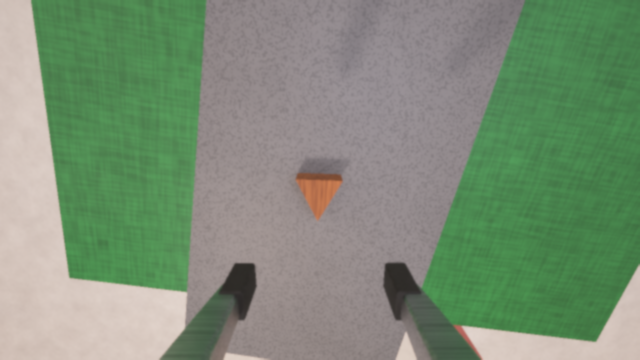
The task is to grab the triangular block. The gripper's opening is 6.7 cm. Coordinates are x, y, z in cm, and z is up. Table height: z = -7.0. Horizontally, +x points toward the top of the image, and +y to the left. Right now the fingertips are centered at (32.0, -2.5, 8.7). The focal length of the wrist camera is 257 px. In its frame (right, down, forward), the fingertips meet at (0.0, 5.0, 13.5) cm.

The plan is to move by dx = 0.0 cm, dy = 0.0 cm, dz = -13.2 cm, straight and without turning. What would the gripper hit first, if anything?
Nothing

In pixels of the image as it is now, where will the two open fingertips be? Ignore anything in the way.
(287, 193) and (352, 193)

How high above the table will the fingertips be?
2.5 cm

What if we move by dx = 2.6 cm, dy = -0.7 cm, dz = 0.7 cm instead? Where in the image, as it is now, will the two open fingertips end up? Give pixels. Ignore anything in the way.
(263, 237) and (404, 237)

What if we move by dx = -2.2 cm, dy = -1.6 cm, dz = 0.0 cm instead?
(287, 310) and (409, 310)
